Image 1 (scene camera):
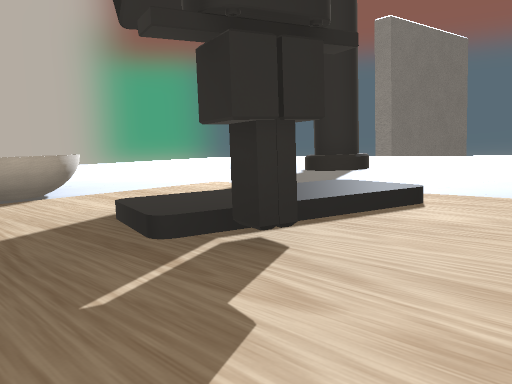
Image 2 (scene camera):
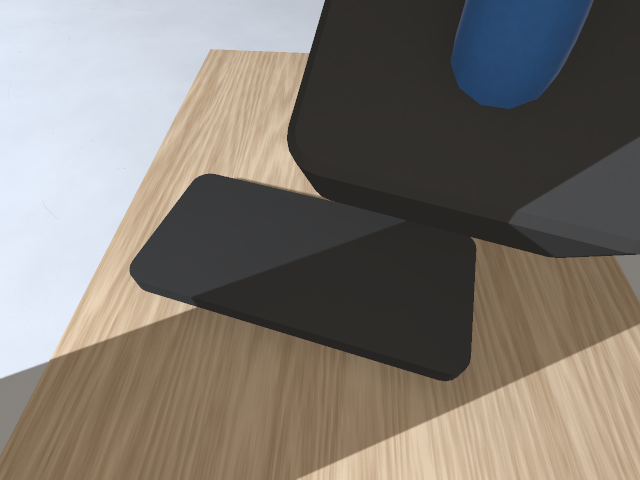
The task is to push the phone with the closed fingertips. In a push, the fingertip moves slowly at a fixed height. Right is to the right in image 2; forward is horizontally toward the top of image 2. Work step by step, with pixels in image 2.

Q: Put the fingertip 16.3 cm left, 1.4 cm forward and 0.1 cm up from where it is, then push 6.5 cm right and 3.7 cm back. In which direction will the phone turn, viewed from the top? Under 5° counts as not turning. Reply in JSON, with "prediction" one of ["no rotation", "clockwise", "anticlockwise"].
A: Center of mass: [308, 259]
Path: [141, 175] to [238, 222]
Looking along the push, its line passes 0.2 cm left of the center of mass.
That leaves almost no lever to turn it.
Answer: {"prediction": "no rotation"}
